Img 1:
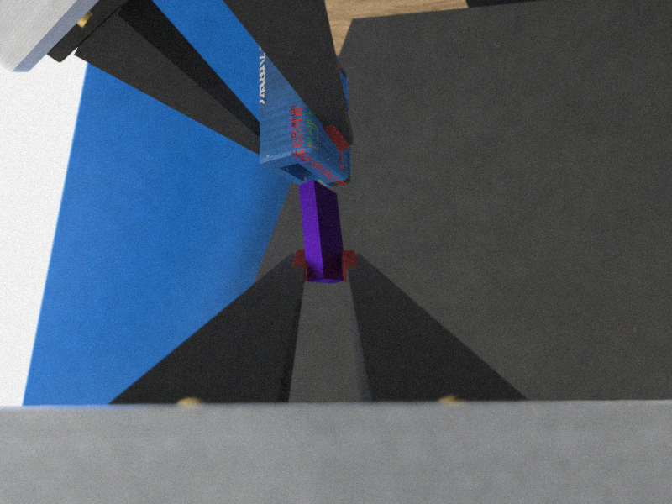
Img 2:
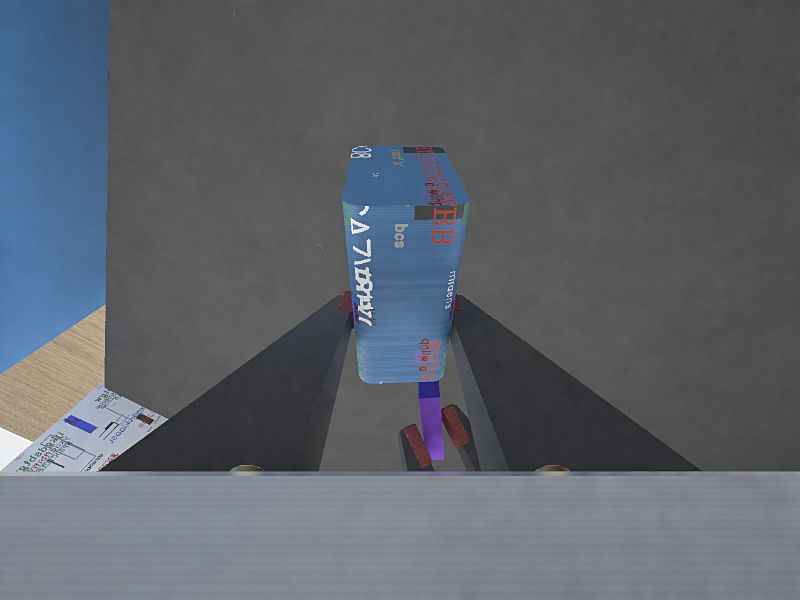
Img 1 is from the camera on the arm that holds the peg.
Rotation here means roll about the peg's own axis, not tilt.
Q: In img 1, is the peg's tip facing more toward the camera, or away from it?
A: Away

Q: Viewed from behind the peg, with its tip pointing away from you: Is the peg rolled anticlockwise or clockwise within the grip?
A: Anticlockwise
